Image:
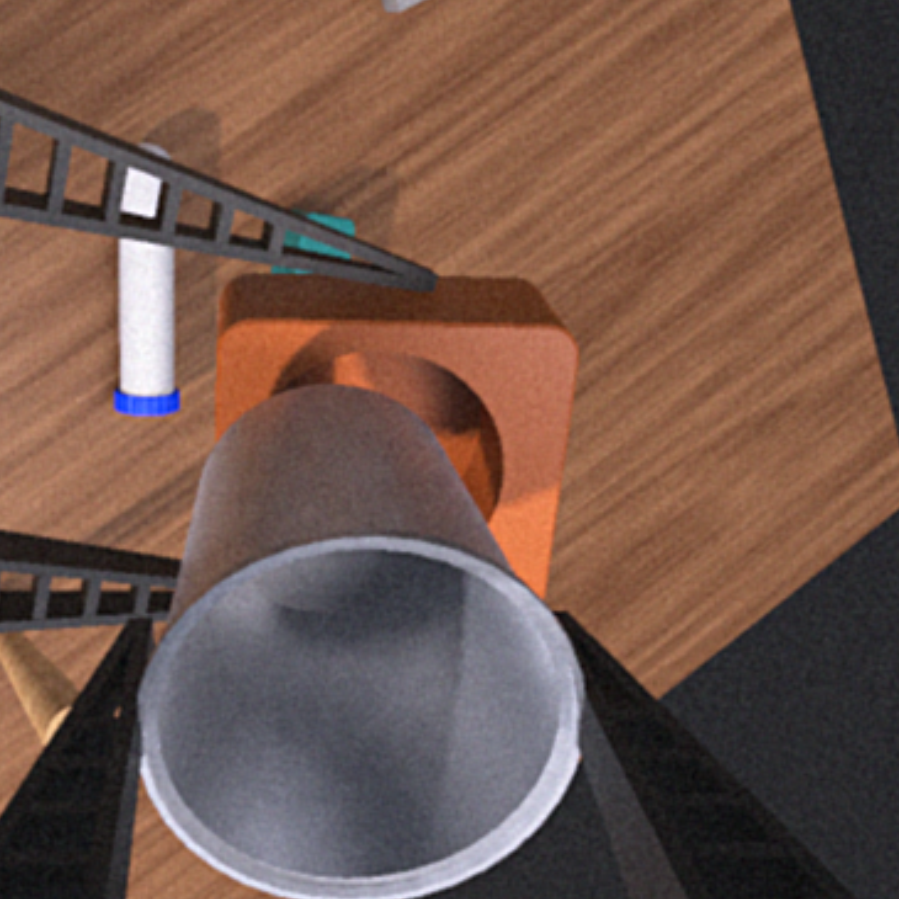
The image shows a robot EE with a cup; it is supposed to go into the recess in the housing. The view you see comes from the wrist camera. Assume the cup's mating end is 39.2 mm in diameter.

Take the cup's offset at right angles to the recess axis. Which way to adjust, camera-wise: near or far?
Far.
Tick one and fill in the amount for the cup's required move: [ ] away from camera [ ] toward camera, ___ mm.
Away from camera, 3.3 mm
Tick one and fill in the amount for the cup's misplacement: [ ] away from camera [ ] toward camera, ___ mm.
Toward camera, 3.3 mm
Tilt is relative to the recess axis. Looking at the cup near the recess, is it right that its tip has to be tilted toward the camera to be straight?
No
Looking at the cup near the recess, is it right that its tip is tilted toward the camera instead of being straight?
Yes
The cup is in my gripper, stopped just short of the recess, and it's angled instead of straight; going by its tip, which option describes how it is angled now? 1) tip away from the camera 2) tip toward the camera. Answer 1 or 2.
2
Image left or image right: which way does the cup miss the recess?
Image left
